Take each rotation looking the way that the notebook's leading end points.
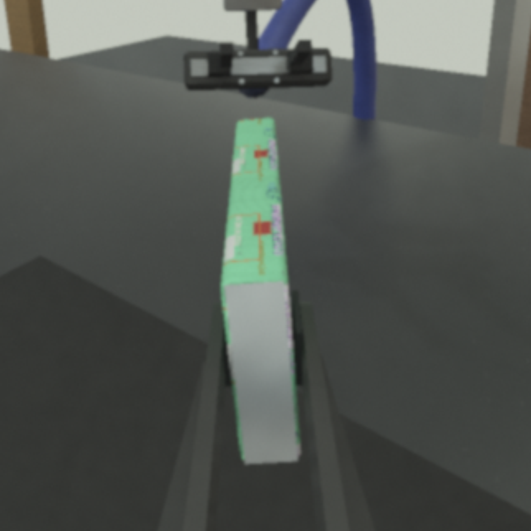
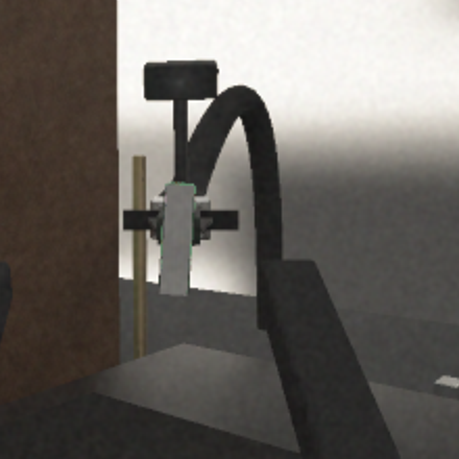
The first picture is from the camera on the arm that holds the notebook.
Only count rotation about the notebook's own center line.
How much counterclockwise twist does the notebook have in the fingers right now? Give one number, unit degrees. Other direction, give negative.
4
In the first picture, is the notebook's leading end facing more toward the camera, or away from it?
away
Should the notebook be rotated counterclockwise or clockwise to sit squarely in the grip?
clockwise
